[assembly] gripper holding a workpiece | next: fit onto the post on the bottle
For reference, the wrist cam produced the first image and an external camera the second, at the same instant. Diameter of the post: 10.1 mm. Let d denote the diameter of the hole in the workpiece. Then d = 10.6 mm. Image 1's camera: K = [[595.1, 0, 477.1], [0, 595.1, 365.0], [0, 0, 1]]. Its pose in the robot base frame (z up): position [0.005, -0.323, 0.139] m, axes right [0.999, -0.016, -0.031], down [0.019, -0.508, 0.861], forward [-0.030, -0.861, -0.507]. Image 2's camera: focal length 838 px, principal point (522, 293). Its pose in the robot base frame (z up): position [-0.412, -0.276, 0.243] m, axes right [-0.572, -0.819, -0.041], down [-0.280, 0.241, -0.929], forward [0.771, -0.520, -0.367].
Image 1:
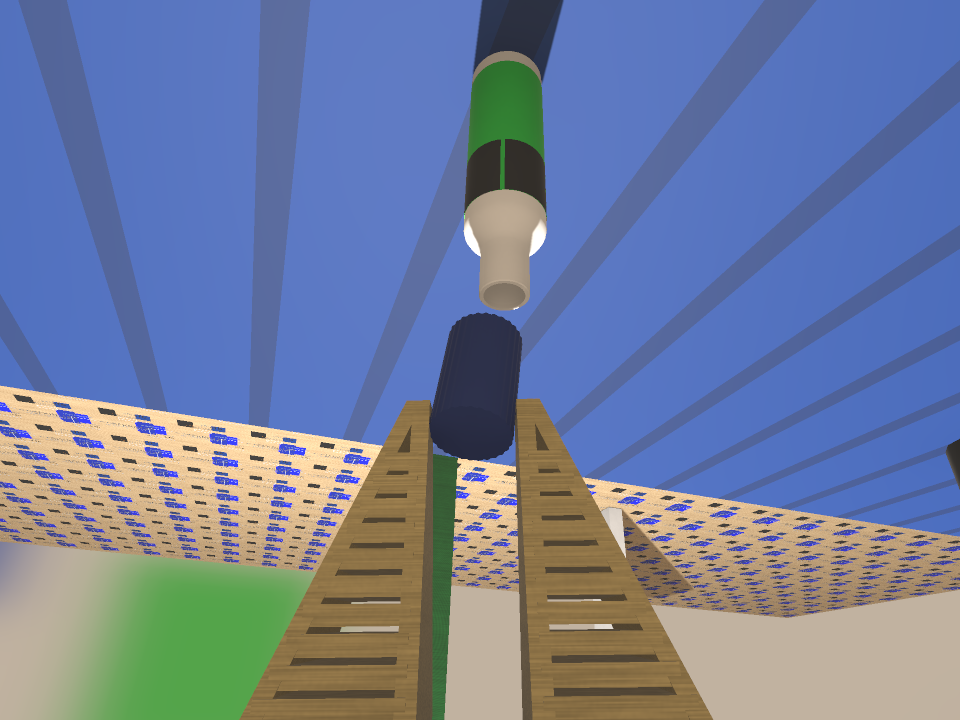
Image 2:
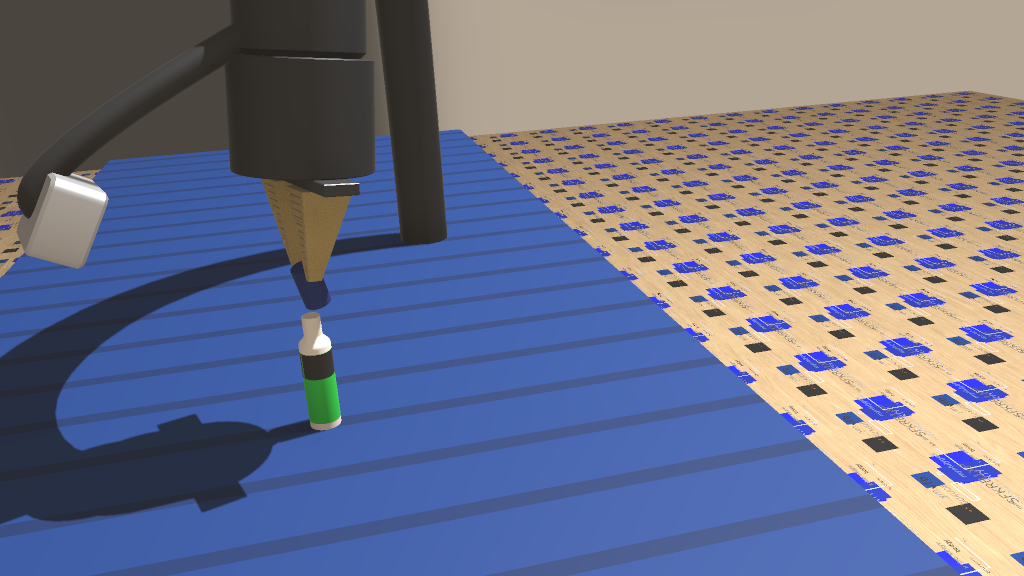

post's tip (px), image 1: (504, 296)
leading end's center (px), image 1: (485, 341)
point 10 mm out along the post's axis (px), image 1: (503, 338)
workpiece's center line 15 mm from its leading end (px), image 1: (476, 397)
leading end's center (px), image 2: (318, 302)
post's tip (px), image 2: (310, 315)
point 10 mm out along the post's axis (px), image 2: (308, 298)
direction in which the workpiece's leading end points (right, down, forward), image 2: [0.20, 0.81, 0.55]
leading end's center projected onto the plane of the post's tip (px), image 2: (320, 315)
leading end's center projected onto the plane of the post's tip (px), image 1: (486, 308)
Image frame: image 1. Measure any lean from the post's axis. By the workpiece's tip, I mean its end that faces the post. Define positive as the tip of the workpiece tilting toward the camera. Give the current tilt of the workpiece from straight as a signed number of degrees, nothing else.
-15
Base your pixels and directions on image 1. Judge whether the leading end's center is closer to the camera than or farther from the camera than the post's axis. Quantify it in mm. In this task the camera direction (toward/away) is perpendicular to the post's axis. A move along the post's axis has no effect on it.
4.3 mm farther
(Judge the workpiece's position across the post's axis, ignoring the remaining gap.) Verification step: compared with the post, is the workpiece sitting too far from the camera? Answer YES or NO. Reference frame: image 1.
YES
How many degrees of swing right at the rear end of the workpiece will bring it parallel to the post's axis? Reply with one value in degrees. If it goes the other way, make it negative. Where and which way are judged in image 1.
5
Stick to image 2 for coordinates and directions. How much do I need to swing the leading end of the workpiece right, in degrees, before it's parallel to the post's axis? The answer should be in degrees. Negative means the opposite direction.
-12
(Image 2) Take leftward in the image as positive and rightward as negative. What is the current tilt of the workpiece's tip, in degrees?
-12°
